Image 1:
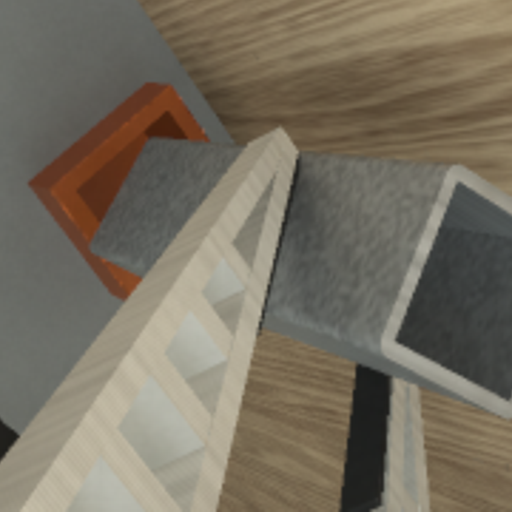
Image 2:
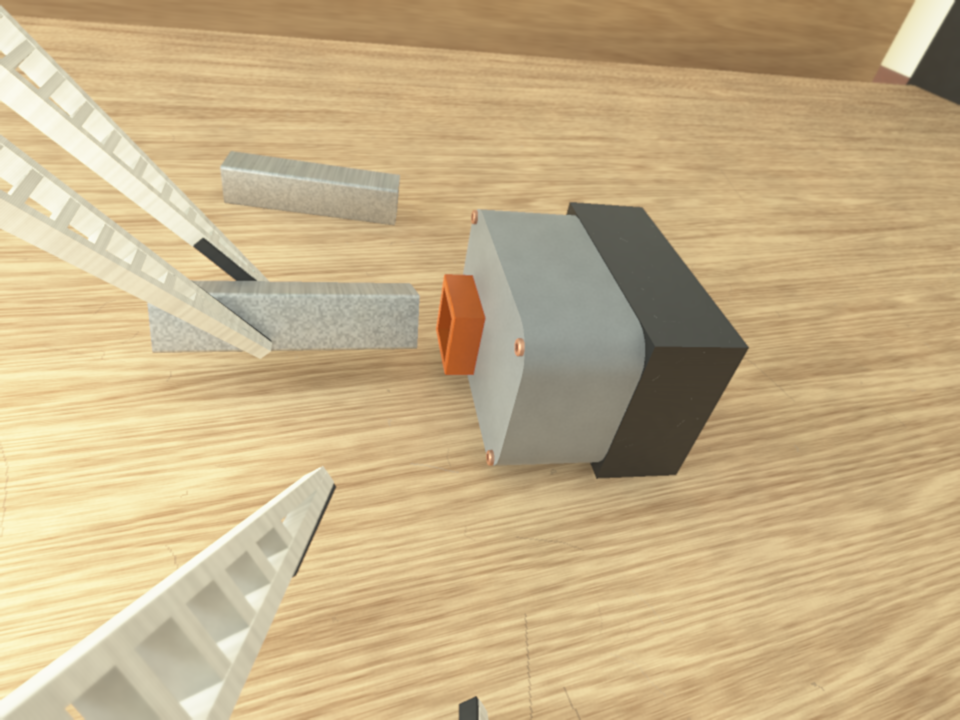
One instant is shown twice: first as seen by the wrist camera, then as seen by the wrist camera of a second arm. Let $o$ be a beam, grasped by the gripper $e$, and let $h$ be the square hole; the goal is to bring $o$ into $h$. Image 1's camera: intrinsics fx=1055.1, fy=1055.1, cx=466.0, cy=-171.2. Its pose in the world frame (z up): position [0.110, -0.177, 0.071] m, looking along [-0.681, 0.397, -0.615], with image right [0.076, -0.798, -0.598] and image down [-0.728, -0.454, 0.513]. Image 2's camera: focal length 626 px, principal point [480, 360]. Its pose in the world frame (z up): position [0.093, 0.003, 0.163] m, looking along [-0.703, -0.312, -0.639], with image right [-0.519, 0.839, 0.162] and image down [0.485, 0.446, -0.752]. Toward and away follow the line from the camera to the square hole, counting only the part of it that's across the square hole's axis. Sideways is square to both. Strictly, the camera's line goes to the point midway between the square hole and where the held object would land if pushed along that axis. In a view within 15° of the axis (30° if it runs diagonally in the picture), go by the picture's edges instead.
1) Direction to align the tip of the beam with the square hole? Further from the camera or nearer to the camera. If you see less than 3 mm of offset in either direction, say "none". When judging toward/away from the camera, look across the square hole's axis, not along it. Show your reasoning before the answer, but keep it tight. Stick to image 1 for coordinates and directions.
Image 1: tip at [168, 216], square hole at [155, 192]
Image 2: tip at [413, 315], square hole at [444, 324]
Let g be the gap along the axis, d the offset away from image 1's camera, and s the offset downward in image 1
s ≈ 3.1 mm
In image 1 it looks 3.4 mm out along the axis: 0.43 g + 0.9 d - 0.02 s = 3.4
In image 2 it looks 11.3 mm out along the axis: 0.98 g + 0.18 d - 0.02 s = 11.3
Solving: g = 11.9 mm, d = -1.9 mm
So: none

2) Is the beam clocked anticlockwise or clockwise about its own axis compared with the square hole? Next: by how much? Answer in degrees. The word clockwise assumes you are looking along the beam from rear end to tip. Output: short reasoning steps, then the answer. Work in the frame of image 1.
Across its tip, its midline runs from [137, 275] to [198, 160]
Matched to the square hole, that would run from [121, 262] to [213, 174]
So it's rolled about 22° anticlockwise
So: 22° anticlockwise

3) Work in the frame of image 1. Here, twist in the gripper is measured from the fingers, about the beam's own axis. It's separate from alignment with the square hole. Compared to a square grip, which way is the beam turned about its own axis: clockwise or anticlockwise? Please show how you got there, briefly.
Across its tip, its midline runs from [137, 275] to [198, 160]
Square in the fingers, that would run from [121, 262] to [213, 174]
So it's rolled about 22° anticlockwise
So: Anticlockwise

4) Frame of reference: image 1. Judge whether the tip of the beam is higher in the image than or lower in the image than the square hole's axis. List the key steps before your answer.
Tip at [168, 216], square hole at [155, 192]
Gap along the axis ≈ 11.9 mm
Pushed straight in, it lands at [139, 208]
Its miss has a component of 19.1 px toward the bottom of the picture
Scale that way ≈ 6.11 px/mm
Offset = 19.1 / 6.11 = 3.1 mm
So: Lower

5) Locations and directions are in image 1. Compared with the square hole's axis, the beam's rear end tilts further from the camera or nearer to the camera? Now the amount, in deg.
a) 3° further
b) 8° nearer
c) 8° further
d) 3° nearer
d

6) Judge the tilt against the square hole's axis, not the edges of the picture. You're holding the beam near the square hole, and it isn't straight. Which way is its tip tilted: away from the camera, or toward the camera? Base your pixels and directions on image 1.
away
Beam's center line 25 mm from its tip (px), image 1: [234, 232]
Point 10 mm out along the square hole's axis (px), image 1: [179, 198]
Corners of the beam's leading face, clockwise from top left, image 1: [150, 133], [243, 186], [187, 300], [86, 250]
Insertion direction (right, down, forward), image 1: [-0.64, 0.15, 0.75]
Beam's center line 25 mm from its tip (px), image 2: [343, 315]
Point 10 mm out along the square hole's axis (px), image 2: [417, 323]
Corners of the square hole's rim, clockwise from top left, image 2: [444, 285], [451, 319], [444, 362], [437, 328]
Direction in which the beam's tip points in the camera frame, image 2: [0.96, -0.02, 0.28]
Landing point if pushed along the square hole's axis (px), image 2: [445, 316]
